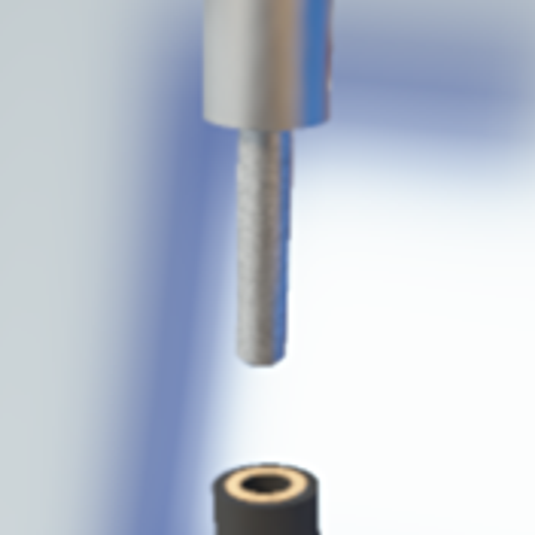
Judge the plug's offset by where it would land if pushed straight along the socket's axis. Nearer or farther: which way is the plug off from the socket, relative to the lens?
Farther

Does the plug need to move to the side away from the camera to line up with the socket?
No

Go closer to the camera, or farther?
Closer.

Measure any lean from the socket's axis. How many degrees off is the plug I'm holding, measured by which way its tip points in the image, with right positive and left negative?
-2.8°

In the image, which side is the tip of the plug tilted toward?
Left
